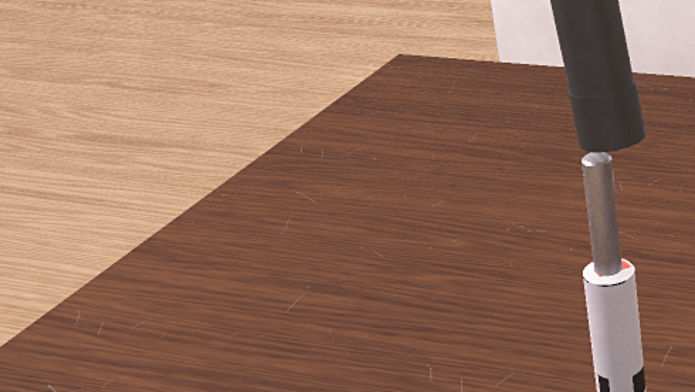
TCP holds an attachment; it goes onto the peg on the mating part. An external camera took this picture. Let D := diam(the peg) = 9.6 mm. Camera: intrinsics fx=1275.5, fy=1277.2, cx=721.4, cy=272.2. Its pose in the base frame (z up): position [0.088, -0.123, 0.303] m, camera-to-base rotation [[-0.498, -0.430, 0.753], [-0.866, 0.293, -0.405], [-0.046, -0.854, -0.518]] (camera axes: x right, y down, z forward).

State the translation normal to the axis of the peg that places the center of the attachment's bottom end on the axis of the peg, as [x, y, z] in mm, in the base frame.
[2.3, 5.2, 0.0]
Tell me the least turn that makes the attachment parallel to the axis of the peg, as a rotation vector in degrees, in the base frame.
[2, -8, 0]
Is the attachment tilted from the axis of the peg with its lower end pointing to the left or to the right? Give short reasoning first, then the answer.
Lower end at (612, 140)
30 mm back along its center line: (594, 47)
If it were straight, that would be at (603, 50)
The difference has a component of 9.5 px to the left
At about 3.3 px/mm, that's 9.5 / 3.3 = 2.9 mm
Its upper end leans asin(2.9 / 30) = 6° that way, so its lower end points to the right
=> right
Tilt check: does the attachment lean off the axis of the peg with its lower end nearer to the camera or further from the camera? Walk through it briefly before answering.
If it were straight, the attachment would be seen about 65° from end-on
It's seen about 72° from end-on
Its upper end leans 72 - 65 = 7° further from the camera, so its lower end points nearer to the camera
=> nearer
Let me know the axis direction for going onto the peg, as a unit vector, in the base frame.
[0.00, 0.00, -1.00]
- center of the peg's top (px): (596, 157)
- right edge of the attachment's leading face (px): (646, 134)
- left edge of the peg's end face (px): (583, 158)
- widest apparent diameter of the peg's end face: 26 px
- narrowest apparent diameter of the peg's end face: 11 px
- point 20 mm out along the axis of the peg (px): (590, 98)
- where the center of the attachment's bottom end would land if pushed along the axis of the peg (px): (614, 155)
